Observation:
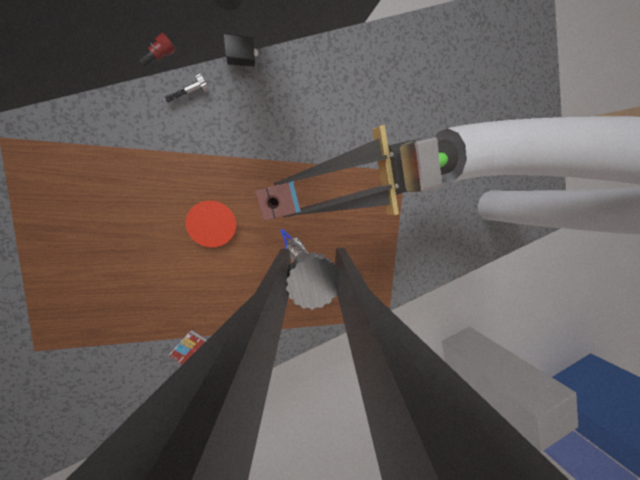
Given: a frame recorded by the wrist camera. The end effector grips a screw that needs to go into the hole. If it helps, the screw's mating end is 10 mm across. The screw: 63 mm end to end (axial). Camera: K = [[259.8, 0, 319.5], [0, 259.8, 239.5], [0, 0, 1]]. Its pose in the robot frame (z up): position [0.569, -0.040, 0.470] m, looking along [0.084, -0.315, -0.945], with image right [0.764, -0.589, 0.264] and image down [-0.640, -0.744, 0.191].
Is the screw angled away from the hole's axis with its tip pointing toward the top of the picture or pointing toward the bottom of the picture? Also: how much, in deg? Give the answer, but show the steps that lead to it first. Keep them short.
Tip at (294, 245)
50 mm back along its center line: (308, 273)
If it were straight, that would be at (297, 270)
The difference has a component of 3.5 px toward the bottom of the picture
At about 2.02 px/mm, that's 3.5 / 2.02 = 1.7 mm
Its rear end leans asin(1.7 / 50) = 2° that way, so its tip points toward the top of the picture
Final answer: 2° up
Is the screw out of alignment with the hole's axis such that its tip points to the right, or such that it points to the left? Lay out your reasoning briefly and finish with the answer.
Tip at (294, 245)
50 mm back along its center line: (308, 273)
If it were straight, that would be at (297, 270)
The difference has a component of 11.4 px to the right
At about 2.13 px/mm, that's 11.4 / 2.13 = 5.4 mm
Its rear end leans asin(5.4 / 50) = 6° that way, so its tip points to the left
Final answer: left
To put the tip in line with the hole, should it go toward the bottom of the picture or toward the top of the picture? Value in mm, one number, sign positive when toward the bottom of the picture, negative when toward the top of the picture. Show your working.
Tip at (294, 245), hole at (272, 203)
Gap along the axis ≈ 70.0 mm
Pushed straight in, it lands at (292, 227)
Its miss has a component of 24.2 px toward the bottom of the picture
Scale that way ≈ 1.11 px/mm
Offset = 24.2 / 1.11 = 21.8 mm
Final answer: -21.8
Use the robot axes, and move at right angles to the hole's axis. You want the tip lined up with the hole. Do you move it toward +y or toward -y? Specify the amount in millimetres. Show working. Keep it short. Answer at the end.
Move to the right ≈ -16.4 mm, along [0.79, -0.60, 0.14]
Move toward the bottom of the picture ≈ -21.9 mm, along [-0.61, -0.79, -0.02]
y: -16.4 × -0.6 + -21.9 × -0.79 = 27.1 mm
Final answer: 27.1 mm +y
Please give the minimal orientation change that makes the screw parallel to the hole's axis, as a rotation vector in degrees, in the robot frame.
[-5, -4, 0]
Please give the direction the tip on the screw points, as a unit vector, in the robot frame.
[0.06, 0.02, -1.00]
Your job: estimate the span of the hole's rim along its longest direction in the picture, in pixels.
12
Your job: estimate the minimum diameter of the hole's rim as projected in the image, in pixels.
12
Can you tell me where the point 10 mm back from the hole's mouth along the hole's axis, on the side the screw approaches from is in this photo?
(272, 204)
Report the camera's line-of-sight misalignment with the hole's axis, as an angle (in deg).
5
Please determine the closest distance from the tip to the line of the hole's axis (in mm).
27.3
